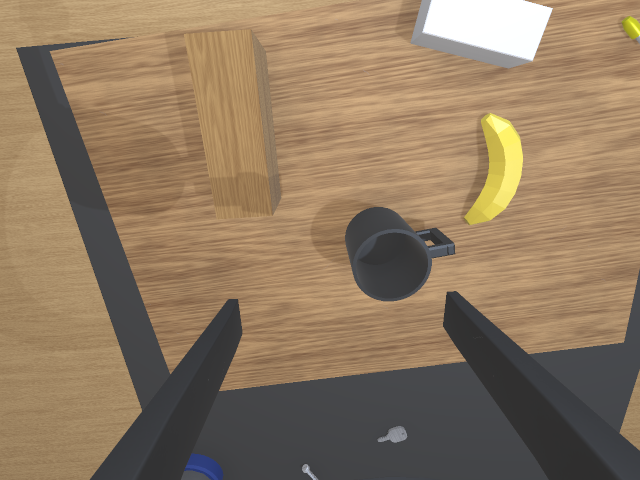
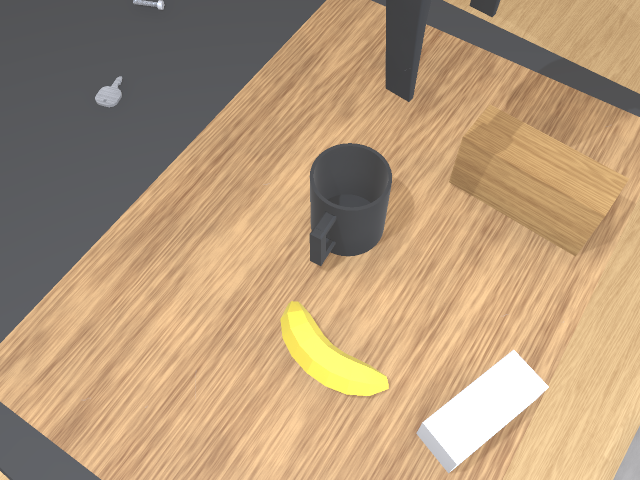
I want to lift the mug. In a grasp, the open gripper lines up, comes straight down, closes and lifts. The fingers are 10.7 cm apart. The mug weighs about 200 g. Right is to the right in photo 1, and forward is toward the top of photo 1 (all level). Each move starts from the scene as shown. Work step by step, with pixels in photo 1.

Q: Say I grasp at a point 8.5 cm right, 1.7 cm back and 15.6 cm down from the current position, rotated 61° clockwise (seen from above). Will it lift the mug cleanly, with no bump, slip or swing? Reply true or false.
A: Open fingertips: [390, 196] and [436, 282]
Their height above the table: 6.3 cm
Way in: clear.
The fingers overlap it by 2.3 cm from their tips.
Width at the pads: 4.5 cm
Once gripped, the pads press on it head-on.
Weight: about 200 g
Center of mass: [387, 247], 2.6 cm horizontally from the middle of where it's gripped
The pads can hold that.
Answer: true

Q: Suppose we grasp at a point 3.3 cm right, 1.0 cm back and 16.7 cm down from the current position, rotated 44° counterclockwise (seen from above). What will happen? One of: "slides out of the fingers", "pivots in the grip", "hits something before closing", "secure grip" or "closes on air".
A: Open fingertips: [326, 266] and [401, 194]
Their height above the table: 5.1 cm
Way in: clear.
The fingers overlap it by 3.4 cm from their tips.
They meet a corner or a slope.
That's too steep for friction to hold.
Answer: slides out of the fingers

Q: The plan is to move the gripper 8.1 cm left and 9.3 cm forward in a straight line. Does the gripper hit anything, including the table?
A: Path of the gripper's tip: [342, 313] to [155, 123]
Height above the table: 21.8 cm to 21.8 cm
Nothing is in the way.
Answer: No.

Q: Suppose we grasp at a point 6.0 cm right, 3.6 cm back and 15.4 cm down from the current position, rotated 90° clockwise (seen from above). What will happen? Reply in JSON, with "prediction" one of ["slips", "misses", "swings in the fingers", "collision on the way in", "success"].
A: Open fingertips: [391, 208] and [387, 305]
Their height above the table: 6.4 cm
Way in: clear.
The fingers overlap it by 2.1 cm from their tips.
Width at the pads: 7.5 cm
Once gripped, the pads press on it head-on.
Weight: about 200 g
Center of mass: [387, 247], 0.5 cm horizontally from the middle of where it's gripped
The pads can hold that.
Answer: {"prediction": "success"}

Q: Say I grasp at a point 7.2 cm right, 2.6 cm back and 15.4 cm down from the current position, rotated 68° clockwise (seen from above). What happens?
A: Open fingertips: [383, 203] and [418, 293]
Their height above the table: 6.4 cm
Way in: clear.
The fingers overlap it by 2.1 cm from their tips.
Width at the pads: 7.3 cm
Once gripped, the pads press on it about 10° from head-on.
Weight: about 200 g
Center of mass: [387, 247], 1.0 cm horizontally from the middle of where it's gripped
The pads can hold that.
Answer: It's held firmly, and lifts cleanly.

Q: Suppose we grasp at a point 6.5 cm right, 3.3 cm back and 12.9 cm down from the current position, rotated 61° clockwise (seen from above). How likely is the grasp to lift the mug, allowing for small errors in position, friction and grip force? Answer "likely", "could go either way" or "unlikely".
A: Open fingertips: [373, 220] and [424, 309]
Their height above the table: 9.0 cm
Way in: clear.
Between the pads: nothing. They close 0.4 cm short of it.
Answer: unlikely
